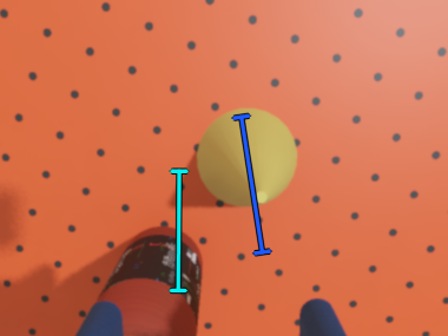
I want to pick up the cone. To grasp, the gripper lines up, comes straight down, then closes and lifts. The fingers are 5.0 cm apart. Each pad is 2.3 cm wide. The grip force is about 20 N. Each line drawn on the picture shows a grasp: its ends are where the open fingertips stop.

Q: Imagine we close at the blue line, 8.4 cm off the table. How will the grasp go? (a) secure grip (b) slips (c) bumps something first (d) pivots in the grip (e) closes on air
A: a
